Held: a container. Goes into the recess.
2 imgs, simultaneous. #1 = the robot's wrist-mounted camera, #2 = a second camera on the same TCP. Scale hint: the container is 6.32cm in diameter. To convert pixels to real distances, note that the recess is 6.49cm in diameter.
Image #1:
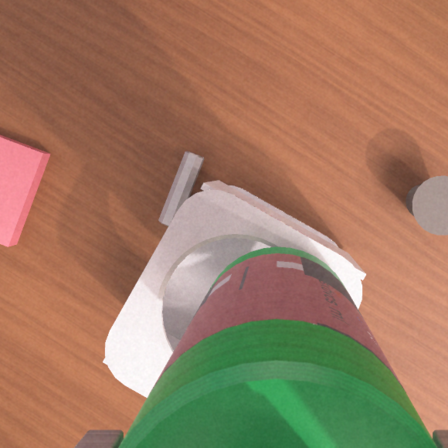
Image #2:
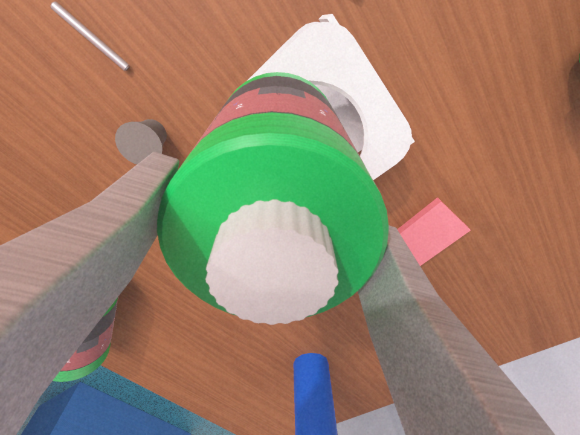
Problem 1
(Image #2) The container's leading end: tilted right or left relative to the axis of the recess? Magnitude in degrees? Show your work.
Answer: Leading end at (278, 134)
50 mm back along its center line: (277, 172)
If it were straight, that would be at (277, 172)
The difference has a component of 0.0 px left
At about 2.43 px/mm, that's 0.0 / 2.43 = 0.0 mm
Its tail end leans asin(0.0 / 50) = 0° that way
Final answer: 0 deg

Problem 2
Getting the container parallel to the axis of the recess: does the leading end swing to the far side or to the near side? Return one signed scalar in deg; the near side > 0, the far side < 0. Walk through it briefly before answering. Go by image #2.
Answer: If it were straight, the container would be seen about 18° from end-on
It's seen about 18° from end-on
Its tail end leans 18 - 18 = 0°
Final answer: 0

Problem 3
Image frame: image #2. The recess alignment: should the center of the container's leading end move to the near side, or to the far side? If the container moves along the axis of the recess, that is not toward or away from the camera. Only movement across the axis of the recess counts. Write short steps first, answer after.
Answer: Image #2: leading end at (278, 134), recess at (308, 145)
Image #1: leading end at (278, 321), recess at (235, 313)
Let g be the gap along the axis, d the offset away from image #2's camera, and s the offset to the right in image #2
s ≈ -16.0 mm
In image #2 it looks -9.0 mm out along the axis: 0.34 g + 0.93 d + 0.12 s = -9.0
In image #1 it looks -2.1 mm out along the axis: 0.36 g - 0.7 d + 0.62 s = -2.1
Solving: g = 4.0 mm, d = -9.1 mm
Final answer: far side

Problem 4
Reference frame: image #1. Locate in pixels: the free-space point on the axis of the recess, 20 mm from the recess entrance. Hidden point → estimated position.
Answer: (229, 333)

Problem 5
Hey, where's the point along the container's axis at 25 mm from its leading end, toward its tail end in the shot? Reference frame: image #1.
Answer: (278, 348)

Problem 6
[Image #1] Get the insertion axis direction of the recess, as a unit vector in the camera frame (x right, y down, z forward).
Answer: [0.00, 0.00, 1.00]

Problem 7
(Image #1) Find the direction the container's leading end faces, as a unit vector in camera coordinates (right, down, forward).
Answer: [0.00, 0.00, 1.00]

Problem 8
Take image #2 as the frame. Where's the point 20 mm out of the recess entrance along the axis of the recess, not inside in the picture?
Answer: (310, 158)

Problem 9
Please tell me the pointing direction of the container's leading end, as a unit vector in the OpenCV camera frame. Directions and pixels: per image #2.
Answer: [-0.02, -0.54, 0.84]

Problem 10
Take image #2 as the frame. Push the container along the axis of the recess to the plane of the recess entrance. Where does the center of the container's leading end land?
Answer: (278, 132)

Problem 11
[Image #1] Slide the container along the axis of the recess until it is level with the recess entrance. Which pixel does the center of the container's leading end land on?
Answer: (278, 317)
